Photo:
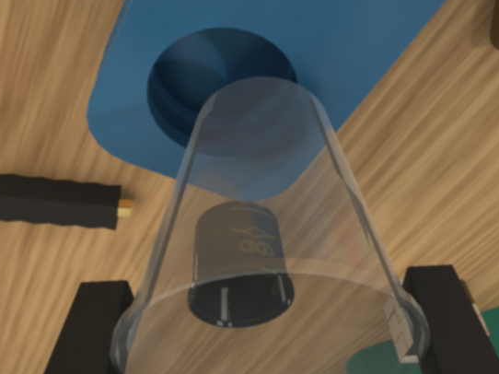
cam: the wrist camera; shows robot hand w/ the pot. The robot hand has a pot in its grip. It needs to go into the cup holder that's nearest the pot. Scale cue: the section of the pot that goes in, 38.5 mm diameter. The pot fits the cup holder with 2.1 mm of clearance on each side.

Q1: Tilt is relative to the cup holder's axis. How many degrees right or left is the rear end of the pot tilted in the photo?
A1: 4° left.
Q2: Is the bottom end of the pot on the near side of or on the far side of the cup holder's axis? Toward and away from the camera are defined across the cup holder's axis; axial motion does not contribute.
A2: Far side
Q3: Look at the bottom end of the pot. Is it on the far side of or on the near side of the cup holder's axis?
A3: Far side
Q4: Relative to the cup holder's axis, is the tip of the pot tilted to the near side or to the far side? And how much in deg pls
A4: 0 deg
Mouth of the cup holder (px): [224, 98]
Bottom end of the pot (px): [262, 134]
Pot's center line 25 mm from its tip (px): [265, 196]
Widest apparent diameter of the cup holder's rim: 152 px
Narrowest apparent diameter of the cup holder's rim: 128 px
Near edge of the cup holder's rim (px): [215, 27]
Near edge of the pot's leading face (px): [258, 76]
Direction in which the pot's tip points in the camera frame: [-0.05, -0.68, 0.73]
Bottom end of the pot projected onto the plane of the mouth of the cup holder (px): [261, 122]
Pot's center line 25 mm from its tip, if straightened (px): [271, 195]
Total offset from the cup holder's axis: 1.37 cm
